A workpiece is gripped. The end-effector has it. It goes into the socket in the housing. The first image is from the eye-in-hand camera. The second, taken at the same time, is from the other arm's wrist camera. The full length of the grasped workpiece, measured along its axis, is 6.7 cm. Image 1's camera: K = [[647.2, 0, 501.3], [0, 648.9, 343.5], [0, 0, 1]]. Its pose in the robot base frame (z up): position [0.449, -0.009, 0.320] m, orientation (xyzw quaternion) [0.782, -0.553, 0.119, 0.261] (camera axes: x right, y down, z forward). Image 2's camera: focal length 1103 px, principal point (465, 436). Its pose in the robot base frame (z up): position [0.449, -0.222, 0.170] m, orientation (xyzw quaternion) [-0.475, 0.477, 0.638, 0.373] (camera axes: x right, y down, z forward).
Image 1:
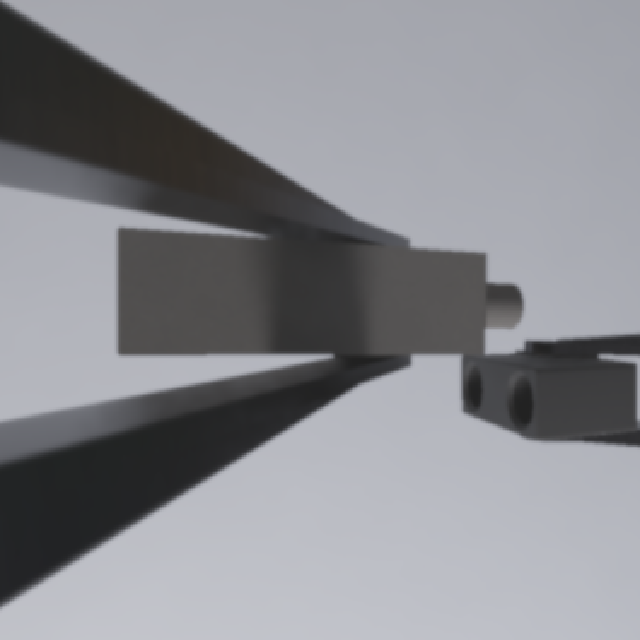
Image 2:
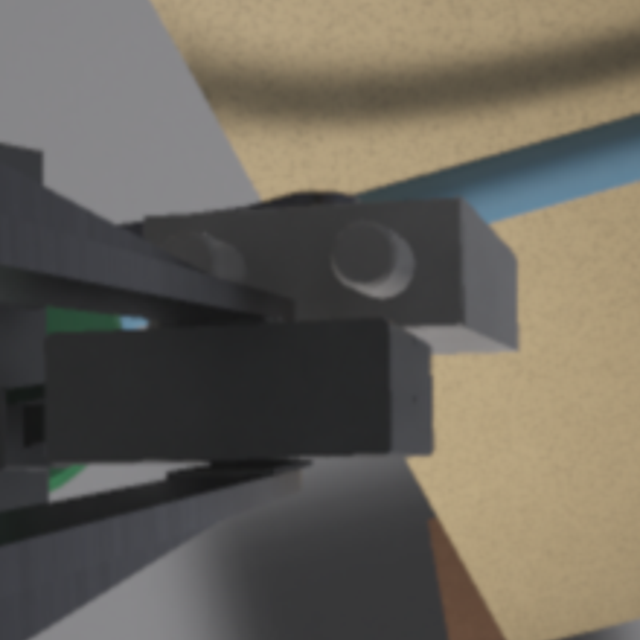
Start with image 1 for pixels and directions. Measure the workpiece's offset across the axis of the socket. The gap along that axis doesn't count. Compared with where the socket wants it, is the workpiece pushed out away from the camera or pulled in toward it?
Pulled in
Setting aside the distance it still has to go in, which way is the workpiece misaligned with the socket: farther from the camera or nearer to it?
Nearer
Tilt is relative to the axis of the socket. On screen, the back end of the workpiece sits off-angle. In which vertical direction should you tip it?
Down
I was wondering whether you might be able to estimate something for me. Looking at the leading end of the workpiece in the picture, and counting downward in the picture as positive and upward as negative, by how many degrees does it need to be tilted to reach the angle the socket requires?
-2°
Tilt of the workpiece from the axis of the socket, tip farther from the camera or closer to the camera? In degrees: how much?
Closer, 1°
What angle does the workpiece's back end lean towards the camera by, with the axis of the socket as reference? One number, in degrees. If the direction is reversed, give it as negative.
-1
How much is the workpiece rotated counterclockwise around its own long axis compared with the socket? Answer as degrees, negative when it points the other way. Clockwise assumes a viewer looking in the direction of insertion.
1
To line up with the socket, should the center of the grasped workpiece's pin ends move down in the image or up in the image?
Down
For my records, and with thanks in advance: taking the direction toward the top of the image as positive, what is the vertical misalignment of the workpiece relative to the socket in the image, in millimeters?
+18.7 mm
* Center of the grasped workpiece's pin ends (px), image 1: (490, 306)
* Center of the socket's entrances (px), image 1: (494, 393)
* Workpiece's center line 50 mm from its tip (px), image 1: (237, 298)
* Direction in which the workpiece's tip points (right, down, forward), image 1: [0.91, 0.01, 0.42]
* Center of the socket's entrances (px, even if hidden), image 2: (285, 404)
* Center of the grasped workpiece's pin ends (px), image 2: (272, 259)
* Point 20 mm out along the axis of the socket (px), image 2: (328, 411)
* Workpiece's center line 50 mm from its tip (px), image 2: (373, 299)
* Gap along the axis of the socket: 1.5 mm
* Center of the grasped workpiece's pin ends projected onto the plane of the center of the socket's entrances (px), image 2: (268, 257)
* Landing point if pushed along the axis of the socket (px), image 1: (497, 306)
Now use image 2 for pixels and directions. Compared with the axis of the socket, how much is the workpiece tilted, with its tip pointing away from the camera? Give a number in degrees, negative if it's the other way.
1
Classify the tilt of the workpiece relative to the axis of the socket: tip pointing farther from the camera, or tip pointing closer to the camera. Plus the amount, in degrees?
Farther, 1°
